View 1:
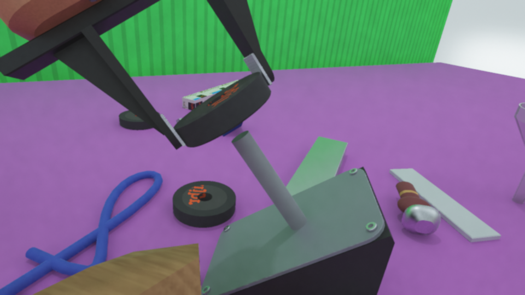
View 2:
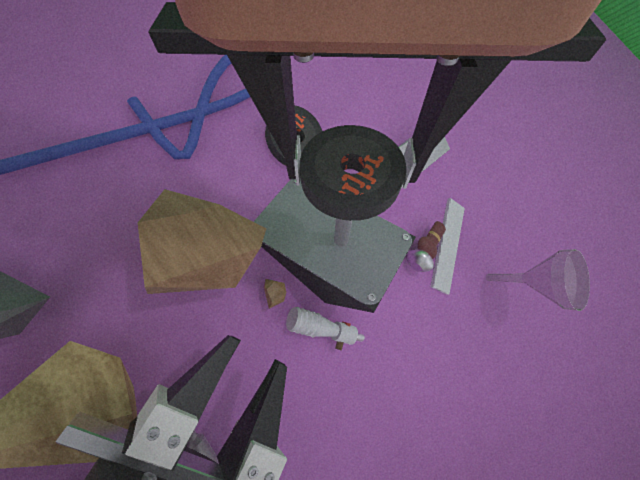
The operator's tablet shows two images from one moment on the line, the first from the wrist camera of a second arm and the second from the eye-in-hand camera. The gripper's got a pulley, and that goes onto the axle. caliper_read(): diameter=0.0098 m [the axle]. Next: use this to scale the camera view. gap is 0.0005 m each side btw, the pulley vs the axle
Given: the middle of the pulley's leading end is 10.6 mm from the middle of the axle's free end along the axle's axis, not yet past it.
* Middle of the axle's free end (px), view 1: [239, 136]
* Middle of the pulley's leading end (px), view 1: [229, 118]
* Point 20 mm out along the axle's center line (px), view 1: [215, 100]
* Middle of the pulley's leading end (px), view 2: [350, 178]
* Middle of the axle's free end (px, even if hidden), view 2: [348, 186]
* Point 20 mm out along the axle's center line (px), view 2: [352, 157]
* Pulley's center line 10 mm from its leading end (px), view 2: [352, 163]
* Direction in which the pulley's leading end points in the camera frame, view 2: [0.00, 0.44, 0.90]
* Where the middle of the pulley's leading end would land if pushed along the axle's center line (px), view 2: [348, 192]
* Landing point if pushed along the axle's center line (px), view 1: [241, 137]

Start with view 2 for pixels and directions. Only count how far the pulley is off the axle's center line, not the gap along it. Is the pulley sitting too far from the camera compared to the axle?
No

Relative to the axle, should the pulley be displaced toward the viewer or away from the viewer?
Away from the viewer

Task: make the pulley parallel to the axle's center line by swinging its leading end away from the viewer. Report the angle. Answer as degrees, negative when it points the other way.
-1
